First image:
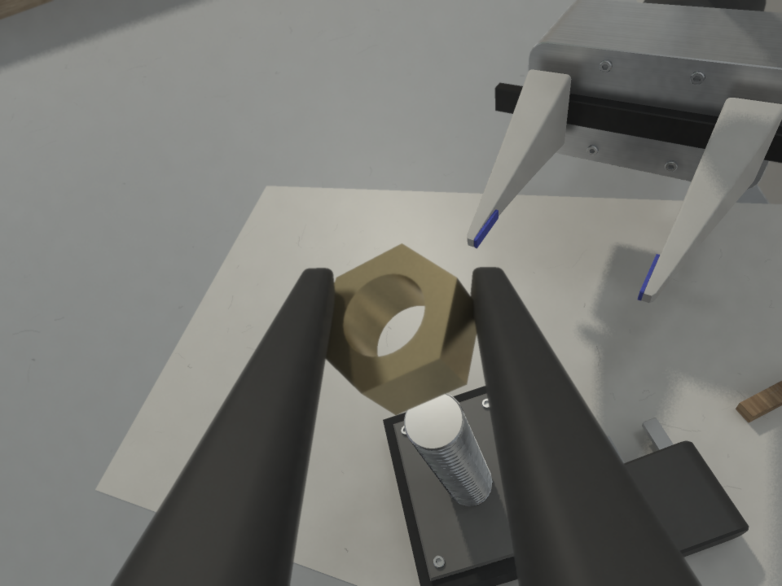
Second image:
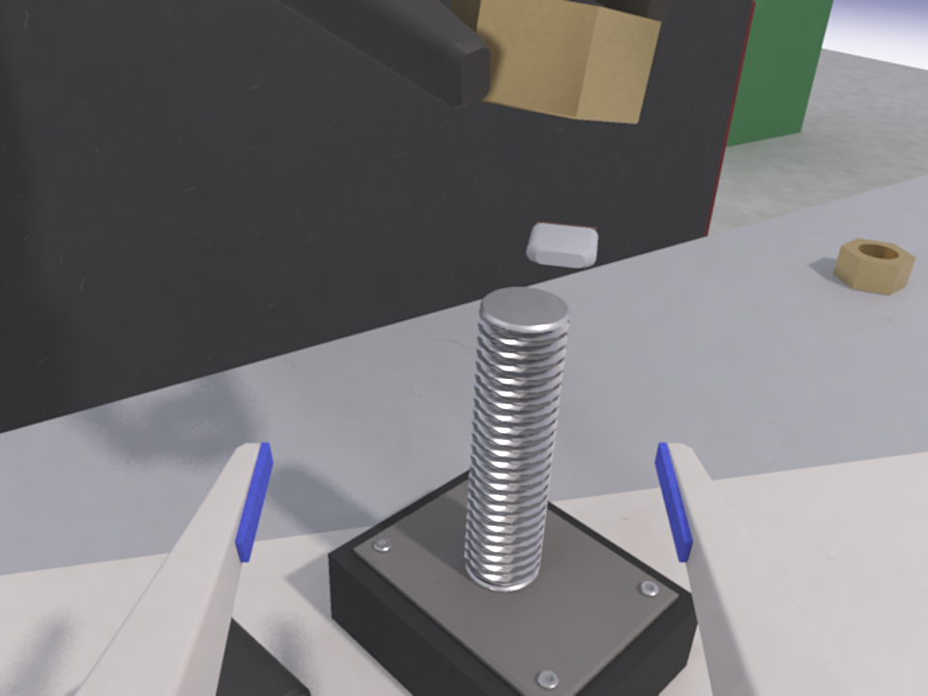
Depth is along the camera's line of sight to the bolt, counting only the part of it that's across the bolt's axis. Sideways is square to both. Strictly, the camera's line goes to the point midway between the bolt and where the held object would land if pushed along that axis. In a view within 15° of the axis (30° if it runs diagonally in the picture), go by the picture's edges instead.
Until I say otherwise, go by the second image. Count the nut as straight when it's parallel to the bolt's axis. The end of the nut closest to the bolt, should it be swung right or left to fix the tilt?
It should be swung right.
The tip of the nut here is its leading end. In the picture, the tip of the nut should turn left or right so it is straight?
right
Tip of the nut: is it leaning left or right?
Left.
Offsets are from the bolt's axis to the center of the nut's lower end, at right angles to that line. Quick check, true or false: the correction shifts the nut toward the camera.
False
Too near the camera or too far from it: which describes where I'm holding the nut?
Too near the camera.
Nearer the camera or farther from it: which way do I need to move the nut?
Farther from it.
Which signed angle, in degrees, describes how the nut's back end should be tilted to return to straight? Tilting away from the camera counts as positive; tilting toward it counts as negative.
-10°
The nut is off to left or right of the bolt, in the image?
Left
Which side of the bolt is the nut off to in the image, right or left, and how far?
Left, 1.4 mm
